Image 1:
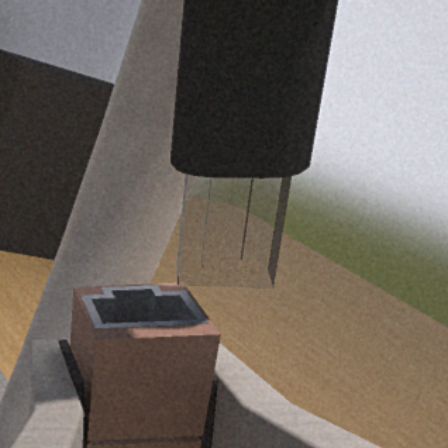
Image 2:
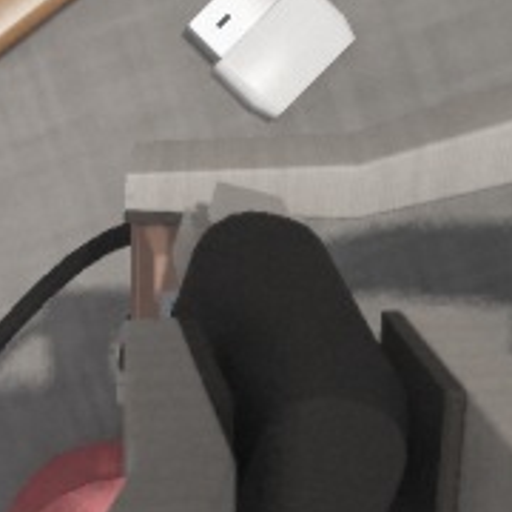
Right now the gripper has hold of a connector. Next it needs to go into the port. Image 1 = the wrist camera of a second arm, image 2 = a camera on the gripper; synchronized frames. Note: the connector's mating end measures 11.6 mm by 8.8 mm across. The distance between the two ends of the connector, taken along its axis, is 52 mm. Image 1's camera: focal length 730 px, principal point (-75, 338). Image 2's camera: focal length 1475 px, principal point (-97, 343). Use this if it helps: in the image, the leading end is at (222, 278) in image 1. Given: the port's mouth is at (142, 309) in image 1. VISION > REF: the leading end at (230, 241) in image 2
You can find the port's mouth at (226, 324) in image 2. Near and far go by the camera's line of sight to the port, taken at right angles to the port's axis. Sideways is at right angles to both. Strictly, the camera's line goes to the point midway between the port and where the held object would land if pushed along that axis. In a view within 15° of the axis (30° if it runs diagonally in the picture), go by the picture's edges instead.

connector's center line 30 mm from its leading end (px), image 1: (253, 35)
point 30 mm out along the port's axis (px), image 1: (169, 77)
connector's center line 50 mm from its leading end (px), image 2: (314, 465)
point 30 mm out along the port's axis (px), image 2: (285, 443)
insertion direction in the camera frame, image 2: [0.03, -0.36, 0.93]
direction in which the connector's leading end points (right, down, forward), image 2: [0.09, -0.38, 0.92]
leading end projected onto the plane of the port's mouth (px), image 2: (224, 230)
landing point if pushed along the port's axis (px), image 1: (218, 304)
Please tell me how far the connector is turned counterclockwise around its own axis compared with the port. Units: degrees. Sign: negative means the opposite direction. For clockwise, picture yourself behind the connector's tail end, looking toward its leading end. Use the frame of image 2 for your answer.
-17
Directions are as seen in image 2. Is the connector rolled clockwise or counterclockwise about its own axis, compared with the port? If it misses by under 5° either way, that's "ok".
clockwise
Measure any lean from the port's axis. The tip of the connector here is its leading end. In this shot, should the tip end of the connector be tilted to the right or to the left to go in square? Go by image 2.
It should be tilted to the left.
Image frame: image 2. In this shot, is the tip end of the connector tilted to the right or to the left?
It's tilted to the right.
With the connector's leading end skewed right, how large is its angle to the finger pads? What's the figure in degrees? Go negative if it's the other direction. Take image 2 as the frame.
3
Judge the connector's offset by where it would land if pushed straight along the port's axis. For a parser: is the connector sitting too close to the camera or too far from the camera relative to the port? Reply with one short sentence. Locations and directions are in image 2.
It is too close to the camera.
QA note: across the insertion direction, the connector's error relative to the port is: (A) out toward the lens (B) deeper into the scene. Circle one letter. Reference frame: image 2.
A
